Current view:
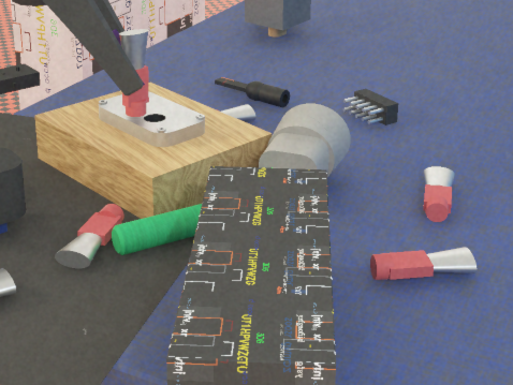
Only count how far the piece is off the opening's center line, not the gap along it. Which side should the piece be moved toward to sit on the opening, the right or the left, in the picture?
right
